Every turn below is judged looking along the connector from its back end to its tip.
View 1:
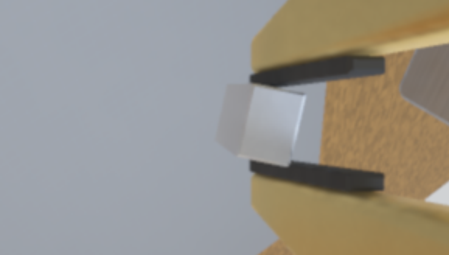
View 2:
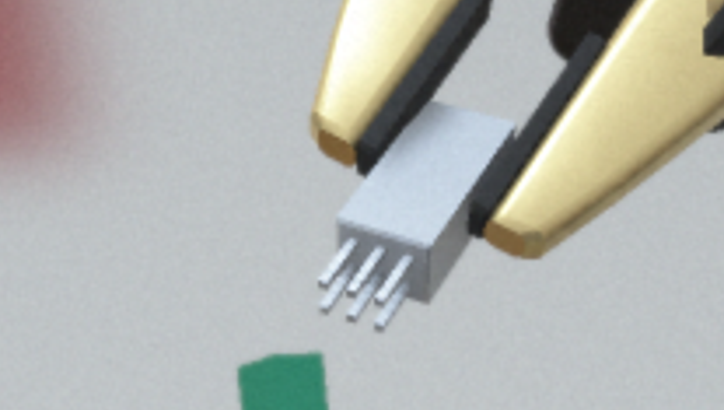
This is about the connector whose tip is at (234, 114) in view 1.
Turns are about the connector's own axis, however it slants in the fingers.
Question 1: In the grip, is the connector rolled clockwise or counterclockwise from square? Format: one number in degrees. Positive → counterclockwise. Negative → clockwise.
-11
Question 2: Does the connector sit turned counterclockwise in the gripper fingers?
no
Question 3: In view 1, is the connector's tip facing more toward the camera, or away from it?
away
